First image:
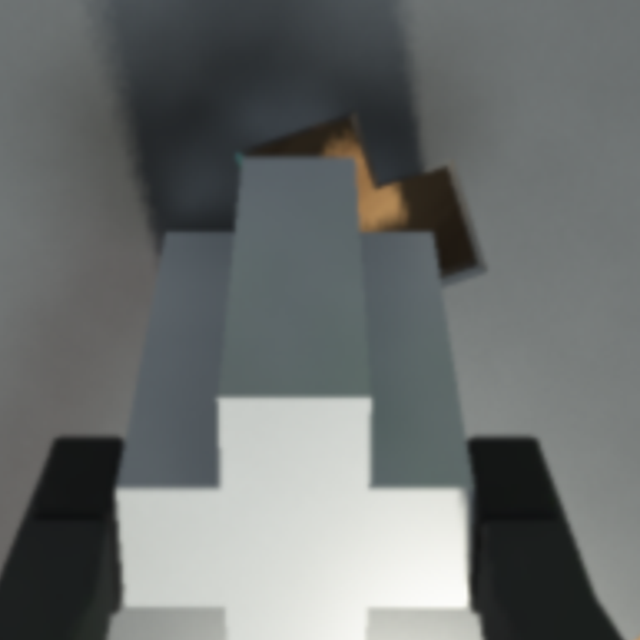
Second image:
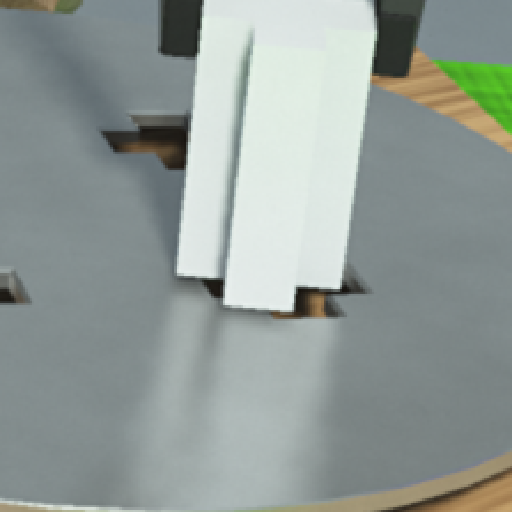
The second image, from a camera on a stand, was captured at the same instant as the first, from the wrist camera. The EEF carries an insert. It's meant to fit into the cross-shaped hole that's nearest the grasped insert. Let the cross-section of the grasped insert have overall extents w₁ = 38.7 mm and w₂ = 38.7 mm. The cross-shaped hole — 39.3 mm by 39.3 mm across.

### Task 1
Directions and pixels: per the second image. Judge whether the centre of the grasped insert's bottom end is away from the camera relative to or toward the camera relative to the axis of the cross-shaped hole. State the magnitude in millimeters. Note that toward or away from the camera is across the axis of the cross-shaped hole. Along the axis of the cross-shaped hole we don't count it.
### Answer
Toward, 2.3 mm
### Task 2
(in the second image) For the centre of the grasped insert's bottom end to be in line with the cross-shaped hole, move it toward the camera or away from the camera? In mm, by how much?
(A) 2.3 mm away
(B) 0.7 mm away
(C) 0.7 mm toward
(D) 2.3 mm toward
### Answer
A
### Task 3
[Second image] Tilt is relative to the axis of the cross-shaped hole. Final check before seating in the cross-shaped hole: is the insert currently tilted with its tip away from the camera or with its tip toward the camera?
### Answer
It is tilted with its tip 7.1° away from the camera.
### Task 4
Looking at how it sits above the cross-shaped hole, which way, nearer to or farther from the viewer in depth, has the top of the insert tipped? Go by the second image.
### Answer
Toward the viewer
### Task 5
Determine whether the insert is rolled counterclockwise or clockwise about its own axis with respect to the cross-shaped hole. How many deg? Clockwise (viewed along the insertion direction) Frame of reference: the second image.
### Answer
Clockwise, 18.8°
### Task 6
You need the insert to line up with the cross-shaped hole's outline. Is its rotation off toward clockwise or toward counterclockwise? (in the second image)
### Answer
It's off toward clockwise.
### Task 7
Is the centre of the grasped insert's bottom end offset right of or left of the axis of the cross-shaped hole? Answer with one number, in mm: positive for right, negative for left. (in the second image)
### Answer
-6.0
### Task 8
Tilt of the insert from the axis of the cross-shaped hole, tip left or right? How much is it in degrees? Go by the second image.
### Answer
Right, 1.4°
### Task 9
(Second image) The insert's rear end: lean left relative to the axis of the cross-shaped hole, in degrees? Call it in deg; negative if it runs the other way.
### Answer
1.4
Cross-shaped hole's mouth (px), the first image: [339, 260]
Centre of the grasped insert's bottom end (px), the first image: [299, 281]
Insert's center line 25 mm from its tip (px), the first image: [298, 362]
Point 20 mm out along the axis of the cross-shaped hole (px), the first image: [346, 305]
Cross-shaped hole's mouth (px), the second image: [281, 278]
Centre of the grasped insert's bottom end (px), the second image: [258, 263]
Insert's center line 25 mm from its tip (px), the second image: [269, 173]
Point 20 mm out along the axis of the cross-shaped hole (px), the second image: [293, 202]
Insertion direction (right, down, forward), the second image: [-0.13, 0.93, 0.35]
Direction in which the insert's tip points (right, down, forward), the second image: [-0.09, 0.88, 0.46]
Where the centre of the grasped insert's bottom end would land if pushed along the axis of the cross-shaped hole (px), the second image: [256, 278]
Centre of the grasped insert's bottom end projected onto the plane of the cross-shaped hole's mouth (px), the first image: [298, 272]
